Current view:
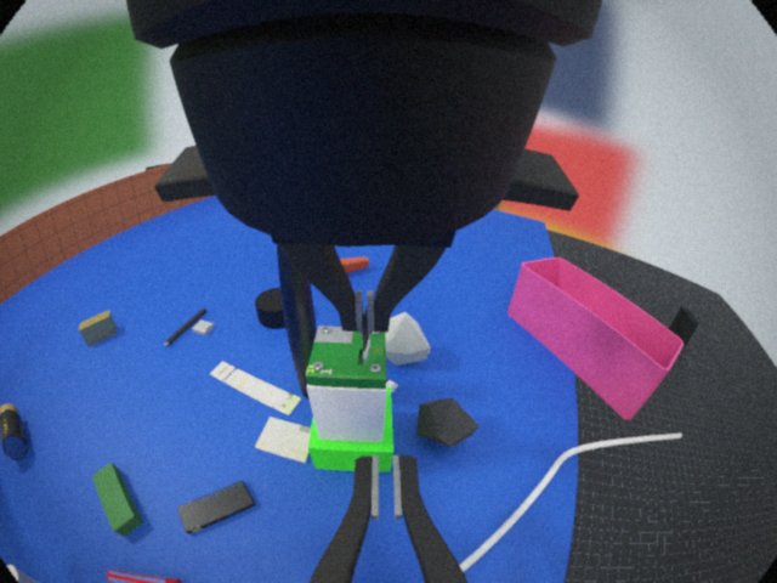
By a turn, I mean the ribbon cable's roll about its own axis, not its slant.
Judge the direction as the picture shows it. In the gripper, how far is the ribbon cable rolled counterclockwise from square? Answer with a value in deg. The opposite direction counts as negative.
-11

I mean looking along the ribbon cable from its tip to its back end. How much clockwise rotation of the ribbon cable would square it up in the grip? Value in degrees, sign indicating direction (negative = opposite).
11

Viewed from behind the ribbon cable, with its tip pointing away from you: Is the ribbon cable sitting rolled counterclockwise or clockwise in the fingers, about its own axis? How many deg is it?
clockwise, 11°
